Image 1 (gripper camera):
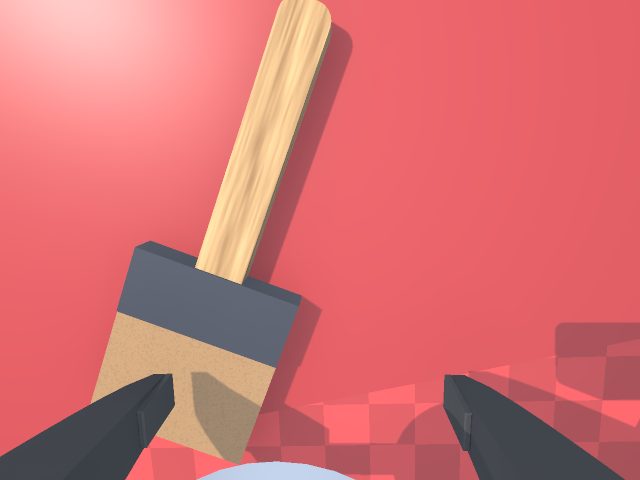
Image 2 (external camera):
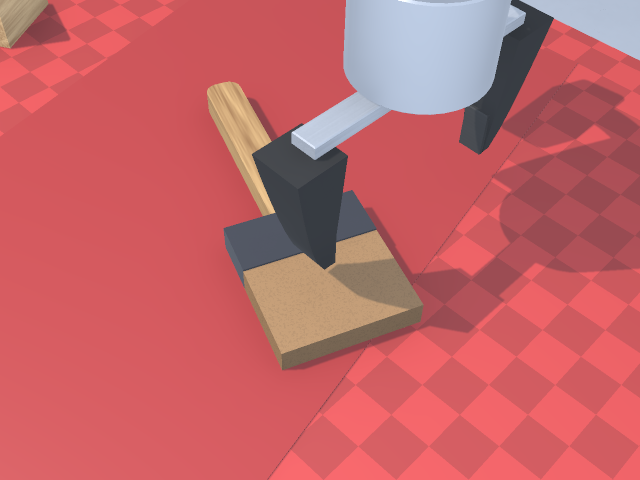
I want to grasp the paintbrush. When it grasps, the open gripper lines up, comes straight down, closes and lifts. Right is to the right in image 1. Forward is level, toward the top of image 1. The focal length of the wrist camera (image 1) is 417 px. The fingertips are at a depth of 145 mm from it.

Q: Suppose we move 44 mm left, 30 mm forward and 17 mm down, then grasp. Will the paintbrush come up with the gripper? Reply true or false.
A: true

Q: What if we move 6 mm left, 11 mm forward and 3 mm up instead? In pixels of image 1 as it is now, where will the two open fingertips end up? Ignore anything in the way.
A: [151, 362] and [428, 362]

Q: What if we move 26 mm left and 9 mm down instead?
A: [115, 375] and [366, 376]

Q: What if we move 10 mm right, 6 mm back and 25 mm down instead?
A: [222, 371] and [452, 372]

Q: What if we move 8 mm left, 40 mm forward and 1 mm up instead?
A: [141, 279] and [424, 277]

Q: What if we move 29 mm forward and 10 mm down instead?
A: [179, 301] and [440, 300]
